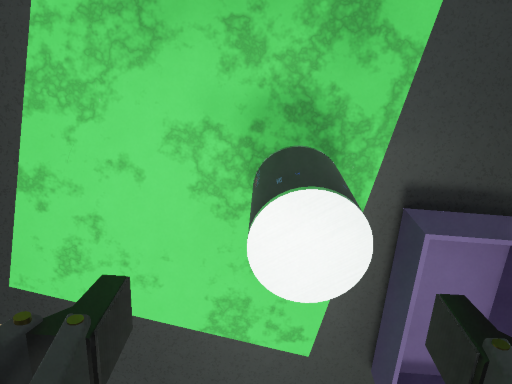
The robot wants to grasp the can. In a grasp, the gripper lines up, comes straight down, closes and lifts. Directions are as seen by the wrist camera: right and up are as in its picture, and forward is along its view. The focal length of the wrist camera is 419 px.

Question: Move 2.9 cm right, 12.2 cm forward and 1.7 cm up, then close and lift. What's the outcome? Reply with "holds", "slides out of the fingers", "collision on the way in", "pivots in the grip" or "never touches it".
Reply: holds

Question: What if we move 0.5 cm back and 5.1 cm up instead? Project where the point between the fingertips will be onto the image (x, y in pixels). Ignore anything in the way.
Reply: [281, 168]

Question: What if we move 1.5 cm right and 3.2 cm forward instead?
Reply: [310, 290]

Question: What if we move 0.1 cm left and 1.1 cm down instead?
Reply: [278, 342]

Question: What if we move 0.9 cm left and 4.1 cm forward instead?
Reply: [255, 285]

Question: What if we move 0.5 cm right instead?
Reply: [293, 310]
